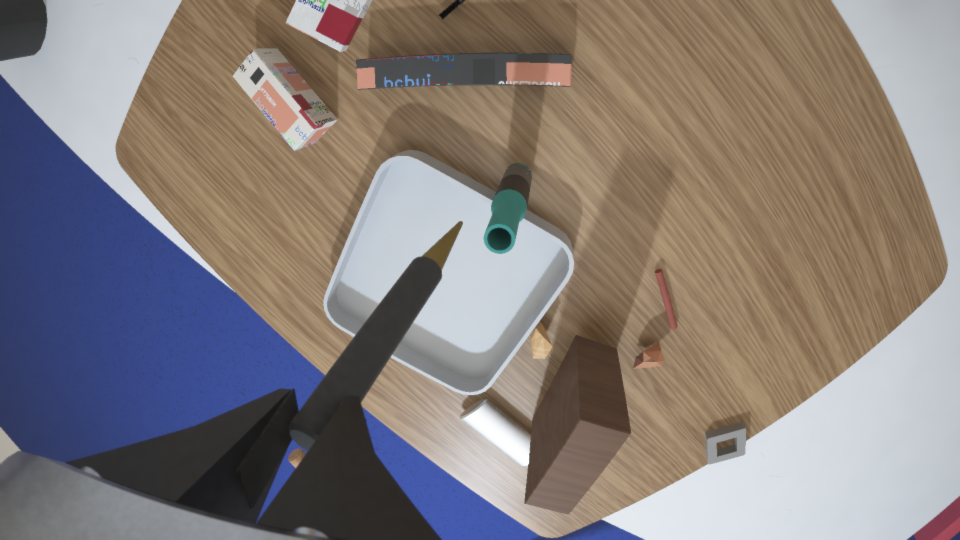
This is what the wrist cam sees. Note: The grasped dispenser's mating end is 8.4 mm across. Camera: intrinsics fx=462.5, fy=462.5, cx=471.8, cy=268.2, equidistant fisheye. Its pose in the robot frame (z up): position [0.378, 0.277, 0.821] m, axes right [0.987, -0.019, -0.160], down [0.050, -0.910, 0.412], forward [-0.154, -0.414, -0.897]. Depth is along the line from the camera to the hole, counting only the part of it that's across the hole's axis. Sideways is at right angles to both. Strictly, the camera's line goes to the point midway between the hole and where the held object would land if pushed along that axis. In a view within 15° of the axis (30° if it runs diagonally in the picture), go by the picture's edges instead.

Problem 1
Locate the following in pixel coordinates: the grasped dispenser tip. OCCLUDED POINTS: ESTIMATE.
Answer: (460, 222)
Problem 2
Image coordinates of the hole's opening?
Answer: (499, 239)
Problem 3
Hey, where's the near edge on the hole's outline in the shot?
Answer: (504, 228)
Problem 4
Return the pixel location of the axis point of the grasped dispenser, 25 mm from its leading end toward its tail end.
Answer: (433, 261)
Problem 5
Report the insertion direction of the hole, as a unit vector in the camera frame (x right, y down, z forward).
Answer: [0.16, -0.41, 0.90]
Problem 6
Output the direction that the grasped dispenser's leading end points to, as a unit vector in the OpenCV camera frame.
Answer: [0.32, -0.55, 0.77]
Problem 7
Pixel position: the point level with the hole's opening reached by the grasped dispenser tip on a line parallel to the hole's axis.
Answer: (461, 221)
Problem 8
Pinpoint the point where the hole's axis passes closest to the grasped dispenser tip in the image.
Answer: (498, 240)
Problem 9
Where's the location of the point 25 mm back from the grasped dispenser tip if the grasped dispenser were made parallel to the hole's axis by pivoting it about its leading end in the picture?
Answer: (445, 249)
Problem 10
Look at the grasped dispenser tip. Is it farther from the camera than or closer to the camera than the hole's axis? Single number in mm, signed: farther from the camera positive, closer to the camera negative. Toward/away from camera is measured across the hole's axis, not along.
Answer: -0.5
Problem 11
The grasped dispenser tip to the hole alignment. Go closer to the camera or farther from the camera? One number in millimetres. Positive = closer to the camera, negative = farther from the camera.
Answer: -0.5
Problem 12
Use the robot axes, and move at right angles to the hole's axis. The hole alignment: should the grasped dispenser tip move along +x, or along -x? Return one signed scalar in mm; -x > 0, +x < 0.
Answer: -13.5
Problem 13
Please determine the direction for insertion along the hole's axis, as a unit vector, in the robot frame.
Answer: [0.00, 0.00, -1.00]
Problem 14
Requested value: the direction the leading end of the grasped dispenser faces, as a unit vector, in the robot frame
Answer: [0.17, 0.18, -0.97]
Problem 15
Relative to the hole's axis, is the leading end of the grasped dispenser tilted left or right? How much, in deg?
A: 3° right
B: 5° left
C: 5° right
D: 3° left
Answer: C
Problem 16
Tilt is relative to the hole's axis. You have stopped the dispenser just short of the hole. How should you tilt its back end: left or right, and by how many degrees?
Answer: Right, 5°
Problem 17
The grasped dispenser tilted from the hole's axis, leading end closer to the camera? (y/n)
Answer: Yes
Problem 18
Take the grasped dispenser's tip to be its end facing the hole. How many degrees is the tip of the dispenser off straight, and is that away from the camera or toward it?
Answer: 13°, toward the camera
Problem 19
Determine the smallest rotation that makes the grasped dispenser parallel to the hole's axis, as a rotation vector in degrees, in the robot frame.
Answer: [-10, 10, 0]
